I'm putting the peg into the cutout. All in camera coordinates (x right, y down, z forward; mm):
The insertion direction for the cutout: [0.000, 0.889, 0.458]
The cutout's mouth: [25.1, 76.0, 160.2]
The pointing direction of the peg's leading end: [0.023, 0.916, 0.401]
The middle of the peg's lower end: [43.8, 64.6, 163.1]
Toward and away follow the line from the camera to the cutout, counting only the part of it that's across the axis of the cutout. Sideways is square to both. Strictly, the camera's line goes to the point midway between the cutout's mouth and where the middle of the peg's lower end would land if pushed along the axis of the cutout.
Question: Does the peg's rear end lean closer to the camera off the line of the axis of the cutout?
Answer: No
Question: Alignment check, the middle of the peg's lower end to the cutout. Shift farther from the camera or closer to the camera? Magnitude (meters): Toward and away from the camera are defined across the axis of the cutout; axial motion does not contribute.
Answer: Closer, 0.0130 m
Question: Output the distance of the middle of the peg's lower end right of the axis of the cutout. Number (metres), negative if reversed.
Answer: 0.0155
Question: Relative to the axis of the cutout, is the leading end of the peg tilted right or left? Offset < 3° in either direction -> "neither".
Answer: neither
